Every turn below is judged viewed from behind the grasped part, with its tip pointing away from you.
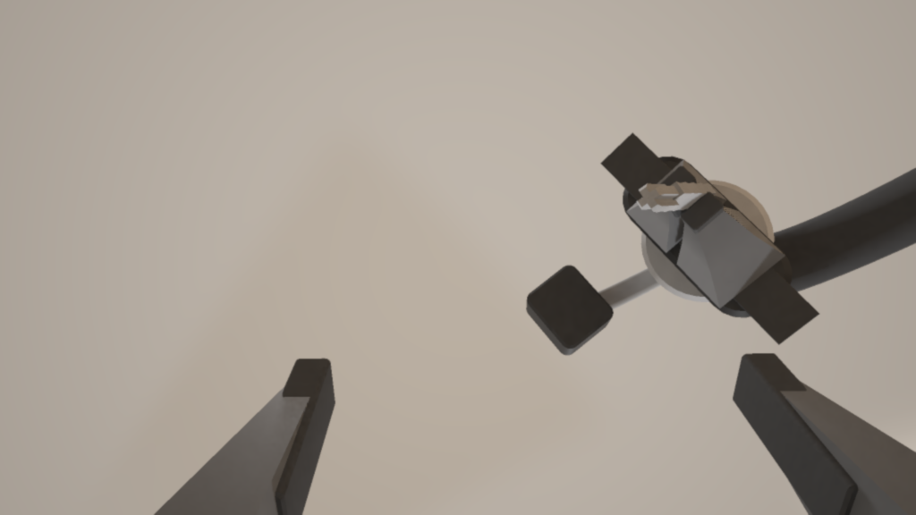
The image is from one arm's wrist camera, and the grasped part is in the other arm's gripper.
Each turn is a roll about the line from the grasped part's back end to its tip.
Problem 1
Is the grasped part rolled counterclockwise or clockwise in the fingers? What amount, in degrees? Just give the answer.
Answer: counterclockwise, 10 degrees

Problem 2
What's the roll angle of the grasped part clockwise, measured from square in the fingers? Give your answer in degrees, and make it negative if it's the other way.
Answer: -10

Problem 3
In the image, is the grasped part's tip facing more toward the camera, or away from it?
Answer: toward
